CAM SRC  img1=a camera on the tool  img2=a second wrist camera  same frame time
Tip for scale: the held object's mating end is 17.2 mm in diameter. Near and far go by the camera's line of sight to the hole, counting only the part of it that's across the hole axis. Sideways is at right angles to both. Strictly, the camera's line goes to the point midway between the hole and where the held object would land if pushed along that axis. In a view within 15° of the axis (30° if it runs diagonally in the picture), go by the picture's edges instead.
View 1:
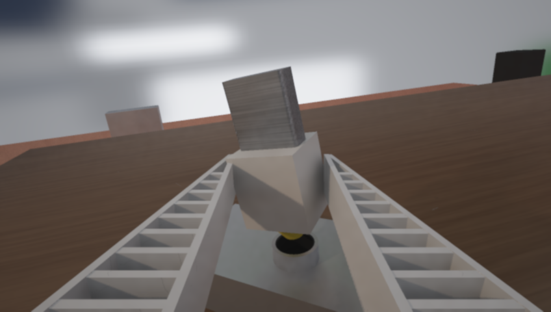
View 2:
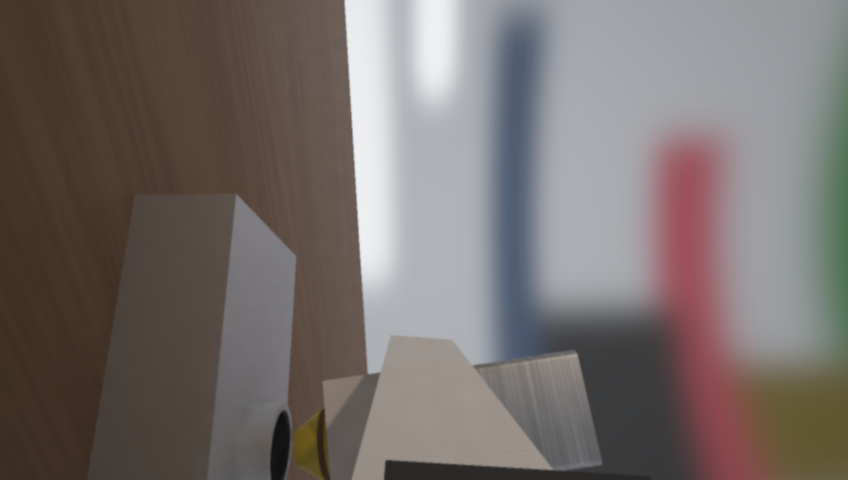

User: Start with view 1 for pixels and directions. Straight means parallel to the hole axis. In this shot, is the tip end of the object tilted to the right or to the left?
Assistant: It's tilted to the right.
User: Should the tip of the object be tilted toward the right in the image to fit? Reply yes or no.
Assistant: no
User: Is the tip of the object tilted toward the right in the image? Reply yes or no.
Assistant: yes
